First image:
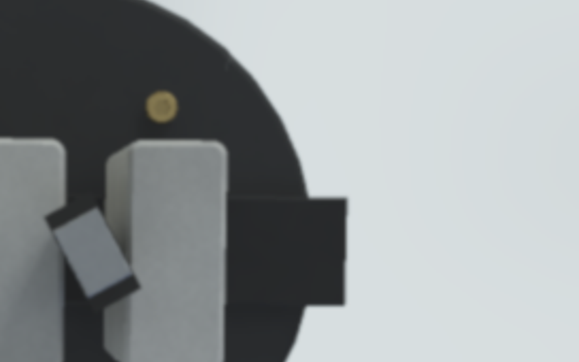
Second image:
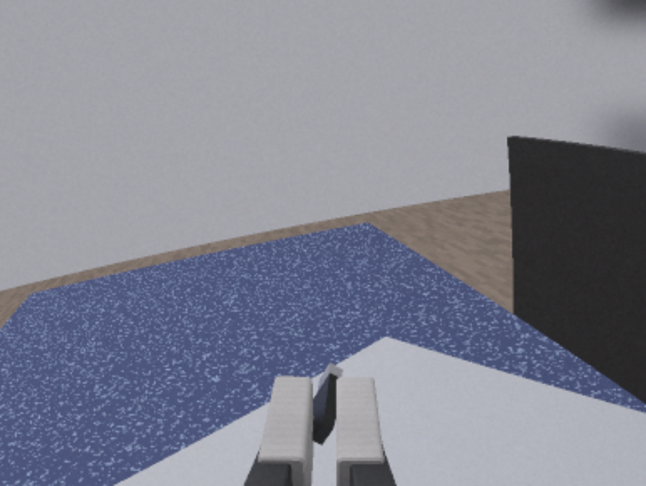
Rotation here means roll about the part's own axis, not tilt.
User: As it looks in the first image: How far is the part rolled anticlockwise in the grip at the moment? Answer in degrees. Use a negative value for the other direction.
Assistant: +29
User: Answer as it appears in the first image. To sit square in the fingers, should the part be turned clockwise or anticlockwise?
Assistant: Clockwise
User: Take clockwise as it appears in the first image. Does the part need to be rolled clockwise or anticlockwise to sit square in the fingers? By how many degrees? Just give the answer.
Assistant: Clockwise, 29°
